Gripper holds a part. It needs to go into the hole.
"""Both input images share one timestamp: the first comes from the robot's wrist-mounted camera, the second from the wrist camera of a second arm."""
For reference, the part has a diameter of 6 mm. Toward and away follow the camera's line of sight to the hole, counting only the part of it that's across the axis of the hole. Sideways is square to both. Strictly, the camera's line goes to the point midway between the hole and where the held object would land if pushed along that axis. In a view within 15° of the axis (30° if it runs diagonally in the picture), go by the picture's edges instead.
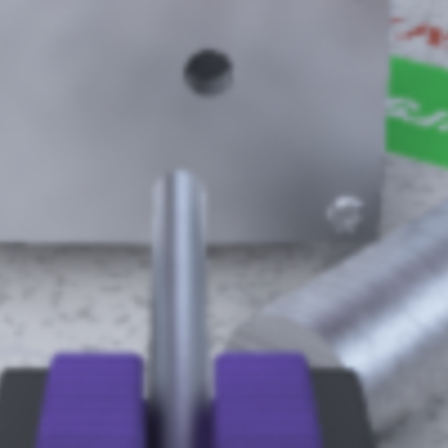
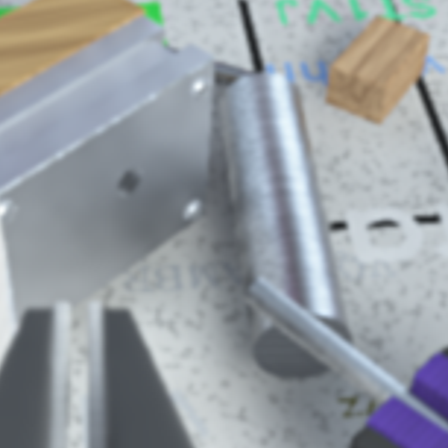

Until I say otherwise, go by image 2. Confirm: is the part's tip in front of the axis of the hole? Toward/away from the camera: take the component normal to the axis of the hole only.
Yes
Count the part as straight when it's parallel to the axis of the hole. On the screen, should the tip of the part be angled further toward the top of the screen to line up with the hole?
No
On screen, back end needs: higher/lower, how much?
Higher, 4°
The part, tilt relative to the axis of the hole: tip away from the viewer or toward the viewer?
Toward
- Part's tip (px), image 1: (179,193)
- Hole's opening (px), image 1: (209,73)
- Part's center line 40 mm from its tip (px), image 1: (179,414)
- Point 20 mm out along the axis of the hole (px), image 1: (212,122)
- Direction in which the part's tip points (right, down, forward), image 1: [0.00, -0.37, 0.93]
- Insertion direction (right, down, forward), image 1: [0.00, -0.28, 0.96]
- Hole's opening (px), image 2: (129,181)
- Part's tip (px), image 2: (254,289)
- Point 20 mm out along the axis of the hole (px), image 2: (195,226)
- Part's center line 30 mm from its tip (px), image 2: (366,376)
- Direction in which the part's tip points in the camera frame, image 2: [-0.68, -0.46, 0.57]
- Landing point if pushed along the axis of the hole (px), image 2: (115,193)
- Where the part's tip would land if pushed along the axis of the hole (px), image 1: (179,78)
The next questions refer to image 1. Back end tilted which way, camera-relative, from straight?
Away from the camera.
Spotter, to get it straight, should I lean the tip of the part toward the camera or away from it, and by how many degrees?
Away from the camera, 6°
